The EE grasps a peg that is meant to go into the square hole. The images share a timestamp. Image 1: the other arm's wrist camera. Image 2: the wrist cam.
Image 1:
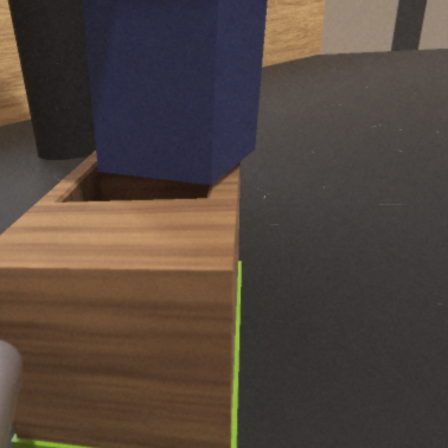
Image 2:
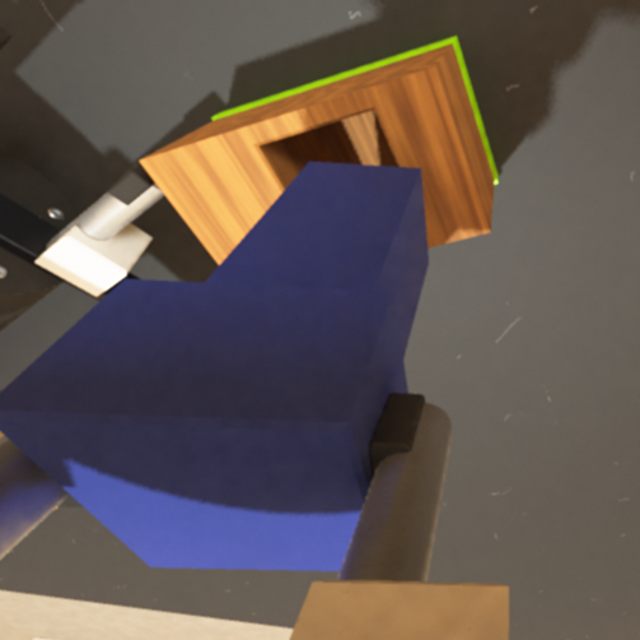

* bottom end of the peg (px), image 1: [178, 160]
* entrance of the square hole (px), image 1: [143, 176]
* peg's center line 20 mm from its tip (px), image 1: [178, 88]
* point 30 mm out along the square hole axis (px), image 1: [134, 65]
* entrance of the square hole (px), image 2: [345, 190]
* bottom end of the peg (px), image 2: [373, 215]
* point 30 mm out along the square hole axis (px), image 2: [316, 230]
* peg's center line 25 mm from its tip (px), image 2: [354, 254]
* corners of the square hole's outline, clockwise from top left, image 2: [257, 146], [373, 110], [423, 229], [322, 255]
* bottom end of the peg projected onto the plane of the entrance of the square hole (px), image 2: [375, 212]
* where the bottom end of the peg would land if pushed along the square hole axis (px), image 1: [179, 169]
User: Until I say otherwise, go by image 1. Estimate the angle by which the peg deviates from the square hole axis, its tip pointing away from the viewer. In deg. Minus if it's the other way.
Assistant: 2
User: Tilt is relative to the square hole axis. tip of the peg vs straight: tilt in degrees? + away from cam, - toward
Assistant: +2°
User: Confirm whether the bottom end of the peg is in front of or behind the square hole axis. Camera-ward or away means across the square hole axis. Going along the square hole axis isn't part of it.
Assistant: behind
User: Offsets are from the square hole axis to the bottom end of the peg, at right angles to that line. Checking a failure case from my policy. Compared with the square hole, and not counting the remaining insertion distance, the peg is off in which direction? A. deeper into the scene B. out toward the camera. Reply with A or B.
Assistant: A
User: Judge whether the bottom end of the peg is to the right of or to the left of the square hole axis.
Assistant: right
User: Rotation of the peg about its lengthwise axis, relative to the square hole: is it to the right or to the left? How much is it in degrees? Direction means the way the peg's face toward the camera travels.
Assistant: 18° left
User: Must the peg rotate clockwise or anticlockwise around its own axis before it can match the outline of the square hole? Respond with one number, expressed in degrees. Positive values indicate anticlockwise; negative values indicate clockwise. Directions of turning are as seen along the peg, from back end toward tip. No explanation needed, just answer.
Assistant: 18
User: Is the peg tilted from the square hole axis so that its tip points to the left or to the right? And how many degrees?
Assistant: 2° left
